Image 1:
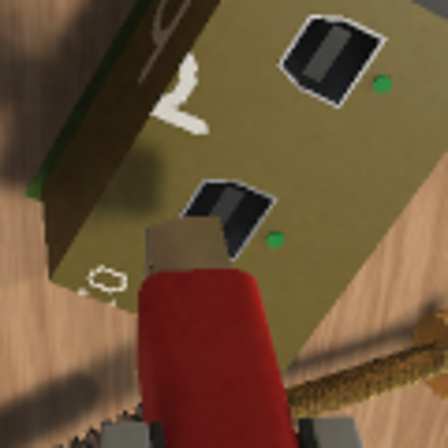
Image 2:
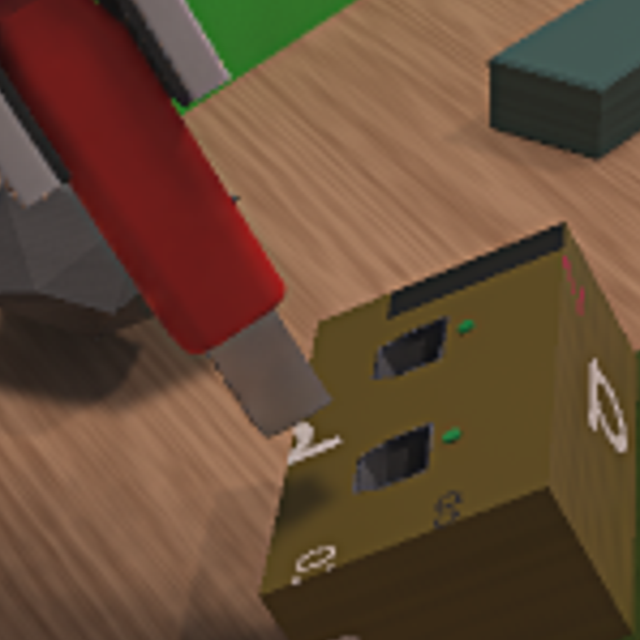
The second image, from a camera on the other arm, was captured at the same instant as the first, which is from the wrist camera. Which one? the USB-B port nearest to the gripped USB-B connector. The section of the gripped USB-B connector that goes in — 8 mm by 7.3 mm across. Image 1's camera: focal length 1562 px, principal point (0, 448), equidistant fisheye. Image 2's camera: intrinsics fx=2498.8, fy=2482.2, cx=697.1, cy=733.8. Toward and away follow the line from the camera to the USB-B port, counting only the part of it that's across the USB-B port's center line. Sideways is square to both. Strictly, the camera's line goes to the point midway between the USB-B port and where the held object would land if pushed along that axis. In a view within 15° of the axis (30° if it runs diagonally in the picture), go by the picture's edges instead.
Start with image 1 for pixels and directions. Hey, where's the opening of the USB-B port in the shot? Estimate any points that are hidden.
(222, 216)
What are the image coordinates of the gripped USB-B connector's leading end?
(180, 249)
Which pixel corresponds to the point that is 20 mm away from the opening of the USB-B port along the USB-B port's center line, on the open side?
(250, 328)
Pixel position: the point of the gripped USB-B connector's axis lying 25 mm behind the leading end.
(212, 408)
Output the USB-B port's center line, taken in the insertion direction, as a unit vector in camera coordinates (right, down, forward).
[-0.02, -0.67, 0.75]
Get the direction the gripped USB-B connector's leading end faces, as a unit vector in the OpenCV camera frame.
[-0.02, -0.67, 0.75]
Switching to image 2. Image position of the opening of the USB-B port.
(393, 460)
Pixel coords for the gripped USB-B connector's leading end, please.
(289, 410)
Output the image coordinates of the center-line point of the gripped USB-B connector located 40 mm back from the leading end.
(64, 56)
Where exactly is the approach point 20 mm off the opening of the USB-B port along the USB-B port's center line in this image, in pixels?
(292, 298)
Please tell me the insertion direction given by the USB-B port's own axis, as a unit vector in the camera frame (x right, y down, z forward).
[0.40, 0.71, 0.58]
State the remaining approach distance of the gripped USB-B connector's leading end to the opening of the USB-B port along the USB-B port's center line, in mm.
9.5 mm
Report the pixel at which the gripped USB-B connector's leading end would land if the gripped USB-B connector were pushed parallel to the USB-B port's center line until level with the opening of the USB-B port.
(337, 485)
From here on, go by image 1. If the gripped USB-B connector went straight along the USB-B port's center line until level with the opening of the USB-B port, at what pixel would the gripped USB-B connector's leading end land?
(170, 198)
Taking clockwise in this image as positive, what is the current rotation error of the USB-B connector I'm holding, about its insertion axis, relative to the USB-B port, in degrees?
-26.6°
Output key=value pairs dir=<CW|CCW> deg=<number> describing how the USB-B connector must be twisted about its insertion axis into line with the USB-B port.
dir=CW deg=26.6
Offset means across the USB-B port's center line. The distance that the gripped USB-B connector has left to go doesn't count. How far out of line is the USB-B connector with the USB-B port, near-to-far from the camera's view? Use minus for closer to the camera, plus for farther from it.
-3.7 mm
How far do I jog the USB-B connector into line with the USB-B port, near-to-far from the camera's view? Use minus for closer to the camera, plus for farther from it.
+3.7 mm
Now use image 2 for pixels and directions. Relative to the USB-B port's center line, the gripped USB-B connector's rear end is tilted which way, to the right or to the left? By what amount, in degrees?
0.0 deg
